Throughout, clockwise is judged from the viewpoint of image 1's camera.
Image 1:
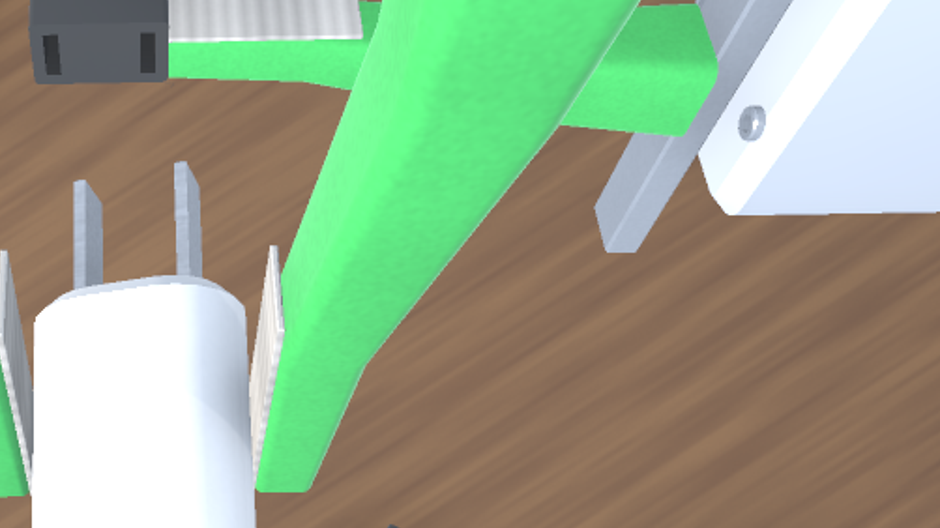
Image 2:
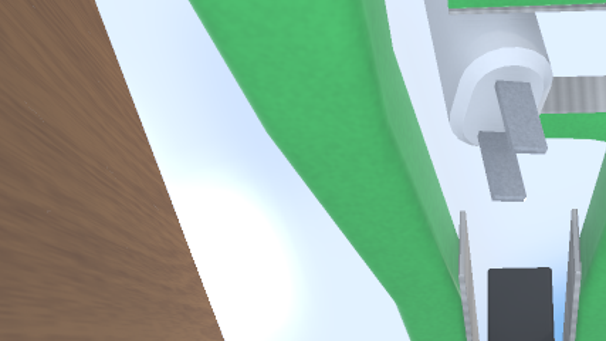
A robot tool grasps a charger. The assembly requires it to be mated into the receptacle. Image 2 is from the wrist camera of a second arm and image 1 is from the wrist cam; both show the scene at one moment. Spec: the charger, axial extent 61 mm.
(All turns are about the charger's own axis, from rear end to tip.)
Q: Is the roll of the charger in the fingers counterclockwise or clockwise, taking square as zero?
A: Counterclockwise
